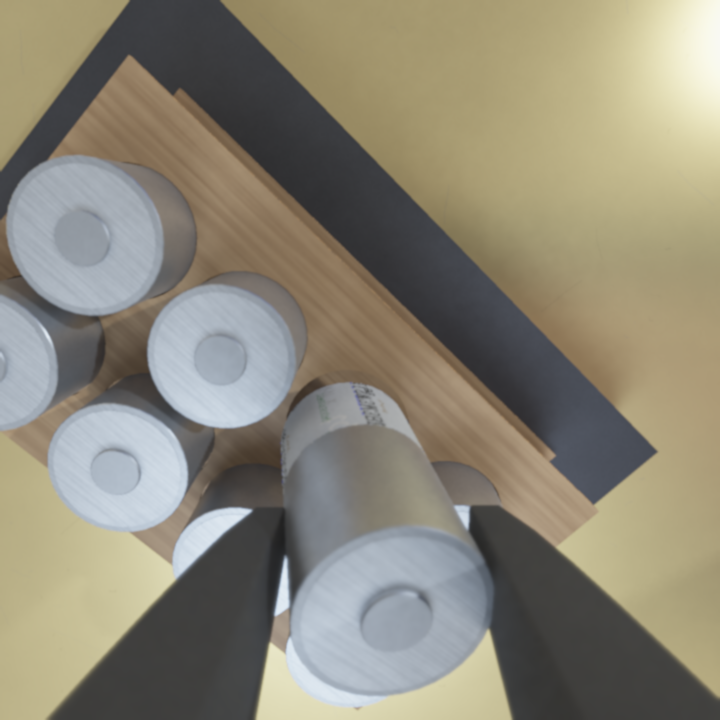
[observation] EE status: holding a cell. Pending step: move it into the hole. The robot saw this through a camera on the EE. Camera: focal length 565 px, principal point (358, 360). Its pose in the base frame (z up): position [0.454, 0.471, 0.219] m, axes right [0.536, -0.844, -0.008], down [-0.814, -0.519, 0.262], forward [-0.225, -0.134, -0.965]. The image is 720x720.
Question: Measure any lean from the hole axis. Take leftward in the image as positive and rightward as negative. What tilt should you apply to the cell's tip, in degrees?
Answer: -9.4°

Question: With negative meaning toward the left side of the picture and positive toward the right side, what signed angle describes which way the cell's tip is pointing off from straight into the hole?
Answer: -9.4°

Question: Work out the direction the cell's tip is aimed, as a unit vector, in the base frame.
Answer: [-0.04, 0.17, -0.99]

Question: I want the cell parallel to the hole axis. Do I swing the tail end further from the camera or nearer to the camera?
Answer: nearer

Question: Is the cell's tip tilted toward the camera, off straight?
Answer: Yes.

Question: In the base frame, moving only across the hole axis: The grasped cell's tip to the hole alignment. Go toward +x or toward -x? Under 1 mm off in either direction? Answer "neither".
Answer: neither

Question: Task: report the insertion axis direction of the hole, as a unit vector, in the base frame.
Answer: [0.00, 0.00, -1.00]
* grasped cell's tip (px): (345, 441)
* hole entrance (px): (347, 429)
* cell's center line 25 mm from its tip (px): (360, 494)
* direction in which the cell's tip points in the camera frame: [-0.15, -0.32, 0.94]
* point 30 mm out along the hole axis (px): (343, 480)
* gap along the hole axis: 9 mm
